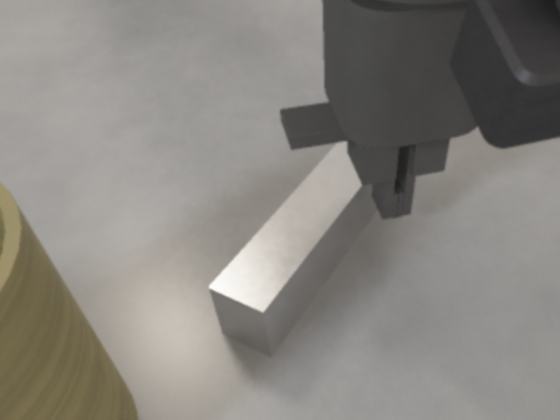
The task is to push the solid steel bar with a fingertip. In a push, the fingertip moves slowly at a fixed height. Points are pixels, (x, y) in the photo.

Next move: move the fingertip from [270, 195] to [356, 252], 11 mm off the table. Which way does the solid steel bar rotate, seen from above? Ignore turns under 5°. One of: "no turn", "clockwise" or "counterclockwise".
clockwise
